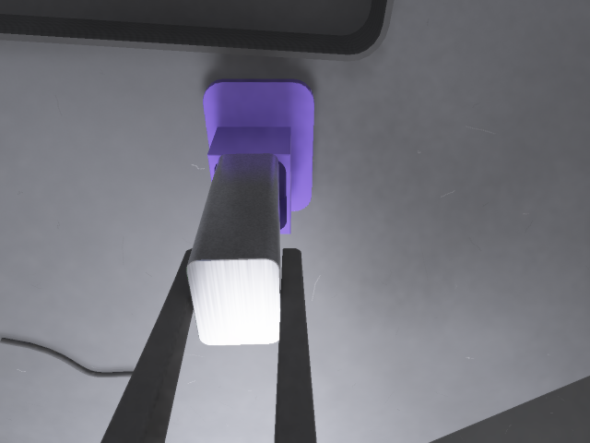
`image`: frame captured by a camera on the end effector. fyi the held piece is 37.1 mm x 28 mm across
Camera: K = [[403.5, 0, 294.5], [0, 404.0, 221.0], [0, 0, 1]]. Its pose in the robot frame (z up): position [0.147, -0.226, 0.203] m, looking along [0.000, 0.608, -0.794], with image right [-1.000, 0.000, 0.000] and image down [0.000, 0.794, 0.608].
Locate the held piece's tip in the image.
[250, 189]
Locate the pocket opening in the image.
[252, 197]
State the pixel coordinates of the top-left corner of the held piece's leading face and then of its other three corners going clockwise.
[217, 153], [278, 152], [280, 221], [224, 222]
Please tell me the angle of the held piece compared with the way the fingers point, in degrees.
5.1 degrees
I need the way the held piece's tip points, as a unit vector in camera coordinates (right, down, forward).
[-0.04, -0.54, 0.84]
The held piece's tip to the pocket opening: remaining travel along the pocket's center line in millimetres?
3 mm
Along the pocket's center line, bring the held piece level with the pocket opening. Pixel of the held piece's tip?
[250, 185]
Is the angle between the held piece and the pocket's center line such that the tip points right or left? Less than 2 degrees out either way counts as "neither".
neither
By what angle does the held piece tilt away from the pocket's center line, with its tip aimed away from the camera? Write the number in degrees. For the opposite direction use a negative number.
4.9
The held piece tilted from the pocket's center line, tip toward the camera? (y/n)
no
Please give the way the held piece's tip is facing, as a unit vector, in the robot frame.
[0.04, 0.08, -1.00]
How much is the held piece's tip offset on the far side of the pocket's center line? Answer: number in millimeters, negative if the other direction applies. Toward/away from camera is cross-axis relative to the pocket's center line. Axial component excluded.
-7
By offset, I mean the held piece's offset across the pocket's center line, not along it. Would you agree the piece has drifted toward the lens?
Yes
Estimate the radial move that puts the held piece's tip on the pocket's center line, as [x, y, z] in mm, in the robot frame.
[-0.2, 6.7, 0.0]
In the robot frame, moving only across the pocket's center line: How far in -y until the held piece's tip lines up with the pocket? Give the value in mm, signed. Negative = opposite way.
-7
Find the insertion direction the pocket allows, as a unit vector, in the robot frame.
[0.00, 0.00, -1.00]
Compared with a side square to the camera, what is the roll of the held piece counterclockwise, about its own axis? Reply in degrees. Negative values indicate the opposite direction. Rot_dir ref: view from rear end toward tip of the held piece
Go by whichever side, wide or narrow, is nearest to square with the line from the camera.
9.3
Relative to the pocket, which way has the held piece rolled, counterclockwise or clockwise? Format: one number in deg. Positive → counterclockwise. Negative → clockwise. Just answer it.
0.0
